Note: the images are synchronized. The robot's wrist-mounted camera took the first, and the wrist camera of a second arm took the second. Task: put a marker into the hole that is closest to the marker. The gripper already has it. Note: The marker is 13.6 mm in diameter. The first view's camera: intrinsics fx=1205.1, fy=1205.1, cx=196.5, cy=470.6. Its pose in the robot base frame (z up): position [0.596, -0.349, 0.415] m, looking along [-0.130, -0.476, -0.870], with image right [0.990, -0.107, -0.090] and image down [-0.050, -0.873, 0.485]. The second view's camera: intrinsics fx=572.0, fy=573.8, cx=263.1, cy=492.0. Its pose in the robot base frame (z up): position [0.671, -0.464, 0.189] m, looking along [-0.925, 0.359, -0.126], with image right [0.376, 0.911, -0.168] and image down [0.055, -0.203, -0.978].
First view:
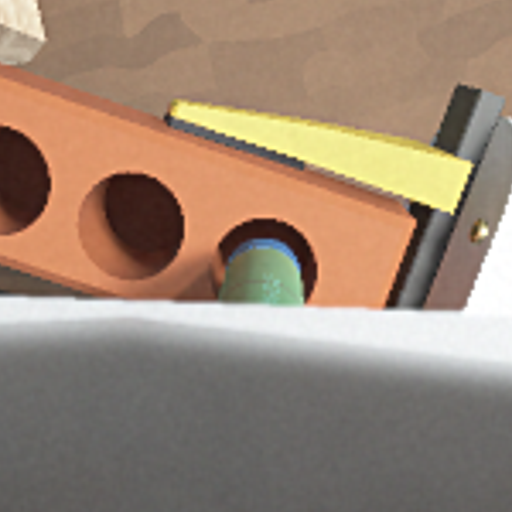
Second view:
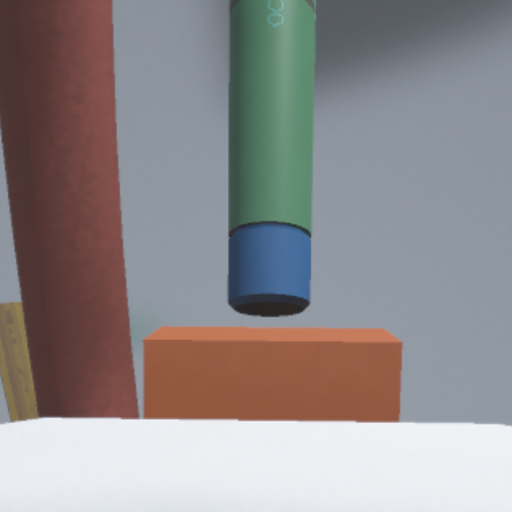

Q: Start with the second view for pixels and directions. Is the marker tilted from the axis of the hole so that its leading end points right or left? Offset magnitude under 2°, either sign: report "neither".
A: neither
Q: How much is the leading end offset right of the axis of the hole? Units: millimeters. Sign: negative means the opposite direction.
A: 0.5
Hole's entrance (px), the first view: (263, 272)
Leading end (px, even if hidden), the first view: (262, 275)
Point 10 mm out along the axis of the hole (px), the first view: (263, 281)
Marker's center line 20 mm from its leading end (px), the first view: (261, 295)
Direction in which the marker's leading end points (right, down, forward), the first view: [0.06, -0.32, 0.94]
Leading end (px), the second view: (268, 309)
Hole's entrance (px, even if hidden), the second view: (265, 351)
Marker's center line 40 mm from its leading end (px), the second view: (271, 50)
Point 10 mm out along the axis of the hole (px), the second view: (266, 289)
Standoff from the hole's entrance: 6.8 mm
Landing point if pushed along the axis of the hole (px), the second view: (268, 351)
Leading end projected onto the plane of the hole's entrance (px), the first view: (262, 269)
